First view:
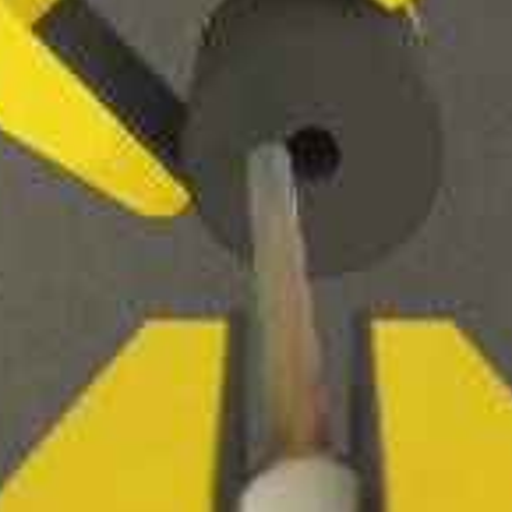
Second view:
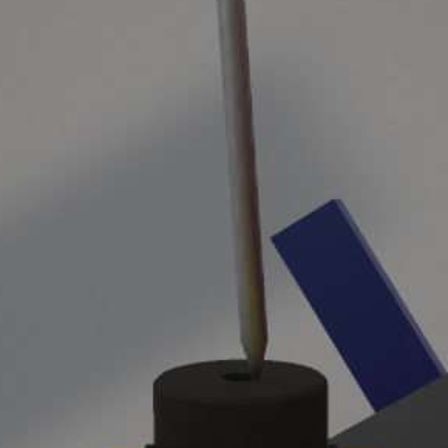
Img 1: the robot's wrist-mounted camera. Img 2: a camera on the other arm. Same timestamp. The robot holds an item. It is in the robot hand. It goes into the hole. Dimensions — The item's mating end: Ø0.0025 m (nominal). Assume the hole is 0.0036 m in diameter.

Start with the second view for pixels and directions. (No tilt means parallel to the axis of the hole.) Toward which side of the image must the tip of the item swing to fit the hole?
Left
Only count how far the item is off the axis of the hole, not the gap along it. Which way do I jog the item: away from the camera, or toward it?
away
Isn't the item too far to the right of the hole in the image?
Yes
